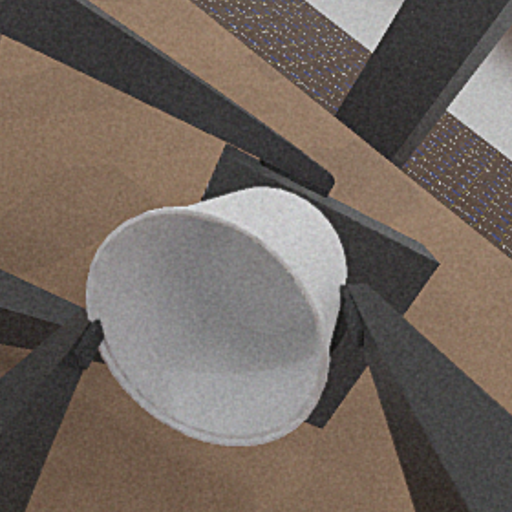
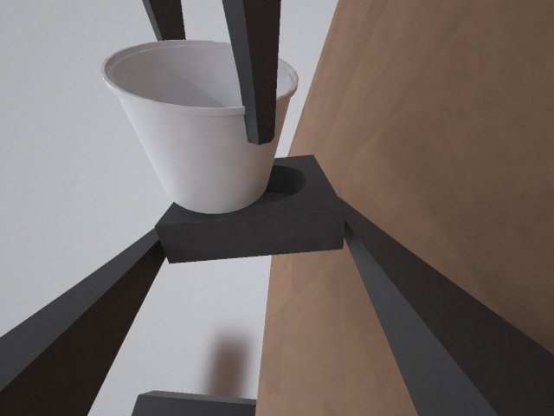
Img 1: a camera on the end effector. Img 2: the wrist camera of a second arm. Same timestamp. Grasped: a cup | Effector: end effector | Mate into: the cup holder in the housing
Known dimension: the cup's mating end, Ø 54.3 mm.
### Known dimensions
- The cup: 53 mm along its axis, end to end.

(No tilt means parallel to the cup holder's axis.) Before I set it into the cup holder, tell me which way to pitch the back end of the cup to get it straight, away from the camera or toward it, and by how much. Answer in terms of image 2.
Away from the camera by 21°
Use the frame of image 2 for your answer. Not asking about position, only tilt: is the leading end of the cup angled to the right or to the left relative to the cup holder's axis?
left
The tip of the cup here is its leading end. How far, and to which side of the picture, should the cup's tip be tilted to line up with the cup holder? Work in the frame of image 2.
7° to the right
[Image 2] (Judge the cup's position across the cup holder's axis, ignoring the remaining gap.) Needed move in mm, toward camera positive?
-8.7 mm
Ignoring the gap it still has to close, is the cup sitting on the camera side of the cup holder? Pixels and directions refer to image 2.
Yes
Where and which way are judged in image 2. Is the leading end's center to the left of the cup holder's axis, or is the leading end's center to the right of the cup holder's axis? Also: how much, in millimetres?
left, 21.0 mm
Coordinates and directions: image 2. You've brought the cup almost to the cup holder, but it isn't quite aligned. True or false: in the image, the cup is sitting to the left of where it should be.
True
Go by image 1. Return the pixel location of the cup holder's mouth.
x=273, y=312
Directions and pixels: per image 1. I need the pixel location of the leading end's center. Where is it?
x=268, y=266
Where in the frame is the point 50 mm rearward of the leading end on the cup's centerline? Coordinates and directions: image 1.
x=203, y=335
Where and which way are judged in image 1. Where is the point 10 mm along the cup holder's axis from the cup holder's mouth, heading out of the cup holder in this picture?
x=274, y=324
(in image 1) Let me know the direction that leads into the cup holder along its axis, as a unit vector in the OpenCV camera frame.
[-0.01, -0.48, 0.88]
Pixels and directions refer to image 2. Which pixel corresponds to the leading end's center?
x=217, y=175
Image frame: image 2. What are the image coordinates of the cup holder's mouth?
x=256, y=181
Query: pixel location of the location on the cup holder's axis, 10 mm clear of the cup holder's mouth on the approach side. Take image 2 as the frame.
x=254, y=165
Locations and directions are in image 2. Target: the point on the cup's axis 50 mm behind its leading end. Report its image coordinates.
x=208, y=75
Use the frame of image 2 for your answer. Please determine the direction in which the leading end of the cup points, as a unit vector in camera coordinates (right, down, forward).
[-0.11, 0.67, 0.73]
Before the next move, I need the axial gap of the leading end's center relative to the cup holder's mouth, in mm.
10.3 mm
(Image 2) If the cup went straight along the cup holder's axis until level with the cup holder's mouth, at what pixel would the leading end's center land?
x=221, y=193
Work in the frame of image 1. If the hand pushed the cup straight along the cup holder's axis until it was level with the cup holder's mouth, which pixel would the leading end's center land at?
x=267, y=256
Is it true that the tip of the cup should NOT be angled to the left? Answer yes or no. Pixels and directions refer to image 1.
no
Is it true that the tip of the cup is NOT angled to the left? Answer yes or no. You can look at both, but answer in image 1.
yes
